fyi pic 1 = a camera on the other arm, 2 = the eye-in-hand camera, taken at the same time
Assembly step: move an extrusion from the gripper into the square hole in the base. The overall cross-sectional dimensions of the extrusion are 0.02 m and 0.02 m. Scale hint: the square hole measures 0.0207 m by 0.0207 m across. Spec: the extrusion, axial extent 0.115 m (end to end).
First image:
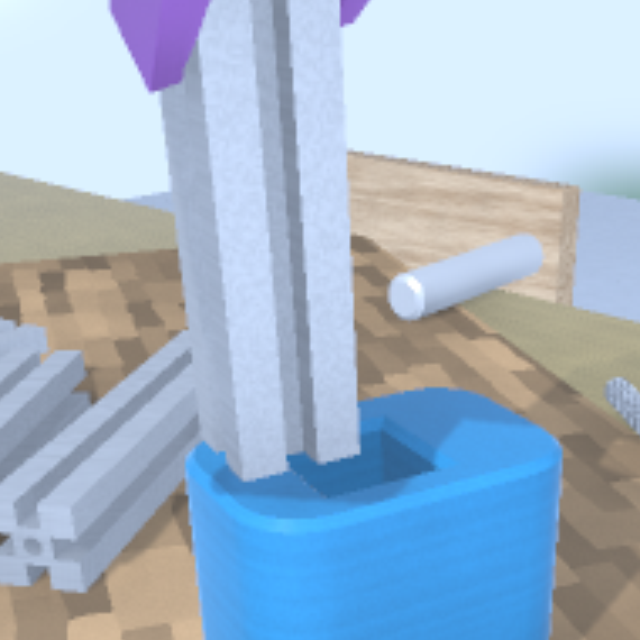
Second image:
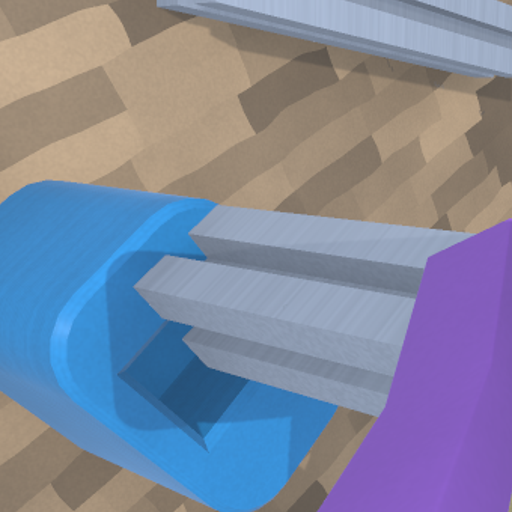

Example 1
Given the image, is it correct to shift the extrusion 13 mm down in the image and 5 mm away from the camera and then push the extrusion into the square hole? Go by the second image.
Not yet. Twist the extrusion 3° counterclockwise, as seen from its rear end. Then make that move, and slide it straight in.

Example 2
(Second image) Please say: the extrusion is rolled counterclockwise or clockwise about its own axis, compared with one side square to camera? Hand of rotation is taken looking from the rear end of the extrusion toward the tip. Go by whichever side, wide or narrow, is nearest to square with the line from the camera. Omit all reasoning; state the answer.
clockwise

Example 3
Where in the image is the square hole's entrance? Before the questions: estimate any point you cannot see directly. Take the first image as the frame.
[357, 453]

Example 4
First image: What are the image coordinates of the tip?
[278, 445]

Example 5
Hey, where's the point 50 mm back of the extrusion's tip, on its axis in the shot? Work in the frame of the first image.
[251, 123]

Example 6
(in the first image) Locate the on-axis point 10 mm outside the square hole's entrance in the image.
[355, 396]

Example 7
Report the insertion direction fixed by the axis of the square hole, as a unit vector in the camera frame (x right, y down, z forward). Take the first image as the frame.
[0.01, 0.87, 0.49]

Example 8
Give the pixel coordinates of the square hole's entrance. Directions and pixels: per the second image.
[211, 361]

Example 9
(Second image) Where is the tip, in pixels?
[212, 287]

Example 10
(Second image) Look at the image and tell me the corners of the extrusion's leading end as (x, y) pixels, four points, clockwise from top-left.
[132, 286], [217, 204], [278, 287], [207, 367]

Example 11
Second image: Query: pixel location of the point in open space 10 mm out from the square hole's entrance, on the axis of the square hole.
[248, 372]

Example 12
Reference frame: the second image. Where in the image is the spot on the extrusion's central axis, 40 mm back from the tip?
[382, 321]

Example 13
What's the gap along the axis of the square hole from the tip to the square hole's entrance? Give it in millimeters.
0 mm

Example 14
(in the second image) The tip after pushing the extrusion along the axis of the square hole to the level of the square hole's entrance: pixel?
[211, 286]

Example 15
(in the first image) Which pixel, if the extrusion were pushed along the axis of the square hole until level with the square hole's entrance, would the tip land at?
[279, 447]
